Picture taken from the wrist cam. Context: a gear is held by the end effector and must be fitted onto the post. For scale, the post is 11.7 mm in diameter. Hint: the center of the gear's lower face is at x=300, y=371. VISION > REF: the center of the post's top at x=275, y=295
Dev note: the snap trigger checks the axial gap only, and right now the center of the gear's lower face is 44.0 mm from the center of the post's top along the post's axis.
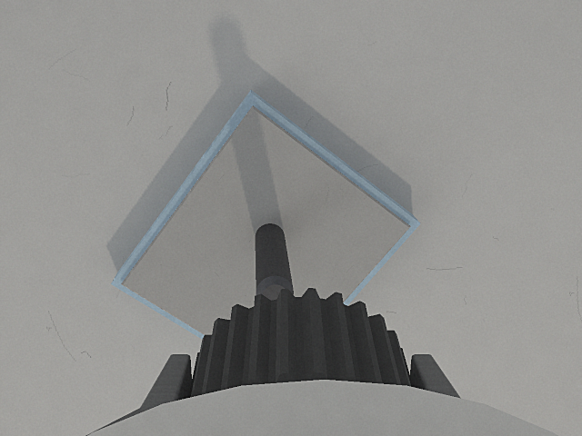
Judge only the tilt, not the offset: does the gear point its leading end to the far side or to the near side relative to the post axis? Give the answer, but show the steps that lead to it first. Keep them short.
Leading end at x=300, y=371
10 mm back along its center line: x=301, y=406
If it were straight, that would be at x=304, y=400
The difference has a component of 6.3 px to the far side
At about 3.94 px/mm, that's 6.3 / 3.94 = 1.6 mm
Its rear end leans asin(1.6 / 10) = 9° that way, so its leading end points to the near side
Final answer: near side

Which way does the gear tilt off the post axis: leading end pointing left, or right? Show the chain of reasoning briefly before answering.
Leading end at x=300, y=371
10 mm back along its center line: x=301, y=406
If it were straight, that would be at x=304, y=400
The difference has a component of 3.6 px left
At about 4.83 px/mm, that's 3.6 / 4.83 = 0.7 mm
Its rear end leans asin(0.7 / 10) = 4° that way, so its leading end points right
Final answer: right

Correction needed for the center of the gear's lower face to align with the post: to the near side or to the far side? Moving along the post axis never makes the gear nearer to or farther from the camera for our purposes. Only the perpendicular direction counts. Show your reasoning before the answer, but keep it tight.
Leading end at x=300, y=371, post at x=275, y=295
Gap along the axis ≈ 44.0 mm
Pushed straight on, it lands at x=287, y=282
Its miss has a component of 11.4 px to the near side
Scale that way ≈ 2.92 px/mm
Offset = 11.4 / 2.92 = 3.9 mm
Final answer: far side

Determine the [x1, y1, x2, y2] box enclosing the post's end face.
[262, 284, 287, 306]

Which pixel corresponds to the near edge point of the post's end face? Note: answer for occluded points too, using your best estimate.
x=273, y=284

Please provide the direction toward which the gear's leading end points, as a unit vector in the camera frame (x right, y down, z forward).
[0.00, -0.49, 0.87]
